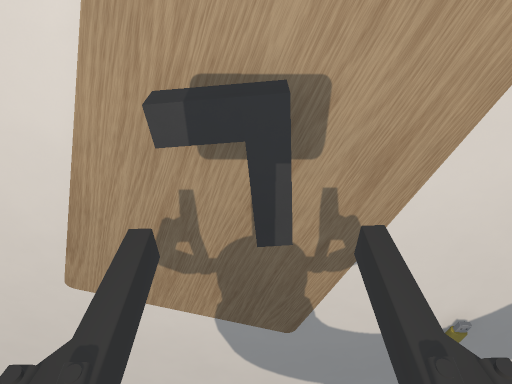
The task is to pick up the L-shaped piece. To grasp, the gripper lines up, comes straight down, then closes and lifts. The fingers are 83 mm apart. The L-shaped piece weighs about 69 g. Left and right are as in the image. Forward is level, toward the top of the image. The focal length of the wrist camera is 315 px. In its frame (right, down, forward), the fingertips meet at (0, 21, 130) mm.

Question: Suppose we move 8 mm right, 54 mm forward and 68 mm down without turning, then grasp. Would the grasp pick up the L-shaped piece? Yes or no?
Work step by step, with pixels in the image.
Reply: Open fingertips: (185, 62) and (357, 59)
Their height above the table: 12 mm
Way in: clear.
Between the pads: nothing. They close 4 mm to the side of it.
Answer: No
